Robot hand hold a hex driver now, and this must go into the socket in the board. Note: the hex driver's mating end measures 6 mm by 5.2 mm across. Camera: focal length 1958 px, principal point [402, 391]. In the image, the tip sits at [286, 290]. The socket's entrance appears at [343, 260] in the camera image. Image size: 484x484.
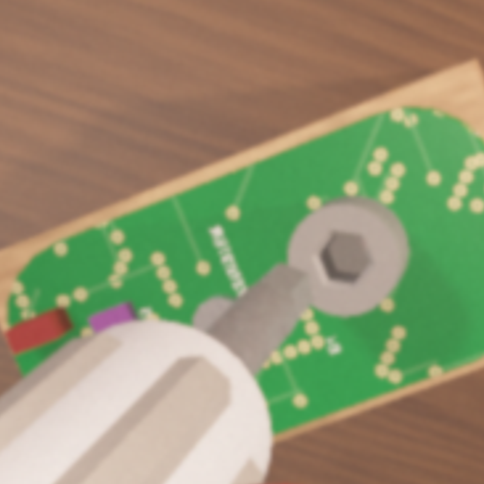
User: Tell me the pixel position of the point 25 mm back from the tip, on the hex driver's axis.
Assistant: [231, 351]
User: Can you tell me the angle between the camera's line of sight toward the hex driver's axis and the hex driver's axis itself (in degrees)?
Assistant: 17 deg
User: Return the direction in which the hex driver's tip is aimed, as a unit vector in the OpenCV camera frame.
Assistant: [0.14, -0.27, 0.95]
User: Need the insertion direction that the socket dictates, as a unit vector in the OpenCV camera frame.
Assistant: [0.14, -0.23, 0.96]
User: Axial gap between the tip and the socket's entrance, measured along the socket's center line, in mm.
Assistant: Unclear from nearly end-on: roughly 22 to 46 mm. A look from the side would settle it.
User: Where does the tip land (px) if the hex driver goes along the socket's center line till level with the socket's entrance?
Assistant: [341, 241]
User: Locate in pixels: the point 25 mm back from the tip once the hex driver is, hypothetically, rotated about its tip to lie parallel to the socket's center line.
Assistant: [232, 339]
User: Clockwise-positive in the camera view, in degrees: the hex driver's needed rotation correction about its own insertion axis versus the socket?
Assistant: -12°
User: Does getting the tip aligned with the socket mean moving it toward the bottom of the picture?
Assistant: Yes
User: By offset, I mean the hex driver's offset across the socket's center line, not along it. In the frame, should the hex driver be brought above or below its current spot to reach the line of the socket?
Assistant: Below
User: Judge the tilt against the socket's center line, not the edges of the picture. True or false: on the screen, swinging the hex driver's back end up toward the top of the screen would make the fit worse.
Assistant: False
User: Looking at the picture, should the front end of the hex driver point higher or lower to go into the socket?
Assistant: lower
